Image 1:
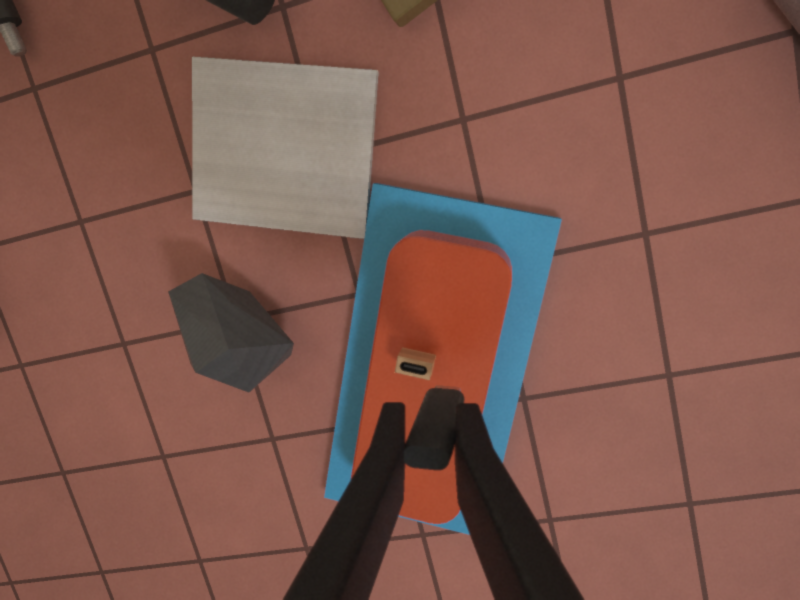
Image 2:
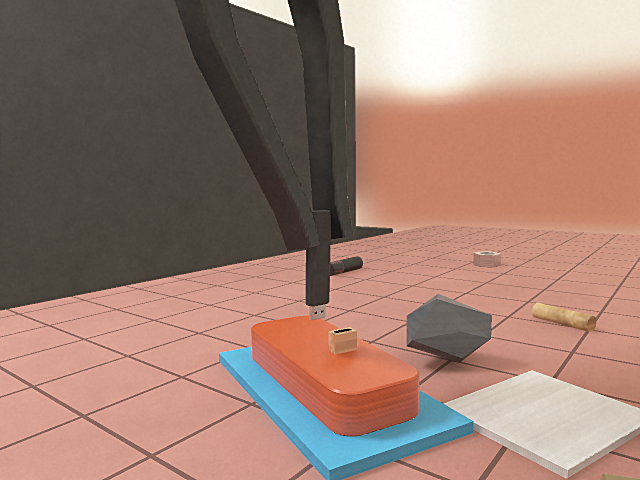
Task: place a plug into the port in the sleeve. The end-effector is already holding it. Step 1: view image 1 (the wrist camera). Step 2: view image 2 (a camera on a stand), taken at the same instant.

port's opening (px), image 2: (342, 330)
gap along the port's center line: 7 mm
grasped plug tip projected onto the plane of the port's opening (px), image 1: (449, 381)
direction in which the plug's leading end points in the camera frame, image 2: [-0.02, 0.99, 0.16]
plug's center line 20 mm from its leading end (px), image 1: (439, 413)
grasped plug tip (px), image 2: (317, 318)
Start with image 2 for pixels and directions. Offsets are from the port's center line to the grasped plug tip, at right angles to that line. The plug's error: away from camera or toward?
Toward the camera.
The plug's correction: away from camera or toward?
Away from the camera.
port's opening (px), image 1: (413, 368)
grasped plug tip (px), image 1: (447, 389)
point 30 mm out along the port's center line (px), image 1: (396, 405)
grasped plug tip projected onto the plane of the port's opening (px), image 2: (317, 334)
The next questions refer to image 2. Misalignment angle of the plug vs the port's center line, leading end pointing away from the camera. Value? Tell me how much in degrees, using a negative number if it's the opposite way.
2
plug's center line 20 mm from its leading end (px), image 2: (317, 274)
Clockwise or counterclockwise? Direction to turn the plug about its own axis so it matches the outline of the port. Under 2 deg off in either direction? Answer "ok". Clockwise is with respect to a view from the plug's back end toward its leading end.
clockwise
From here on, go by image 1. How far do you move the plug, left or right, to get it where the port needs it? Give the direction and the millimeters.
12 mm left
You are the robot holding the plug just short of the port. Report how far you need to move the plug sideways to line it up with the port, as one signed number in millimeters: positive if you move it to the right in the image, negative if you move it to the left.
-12 mm
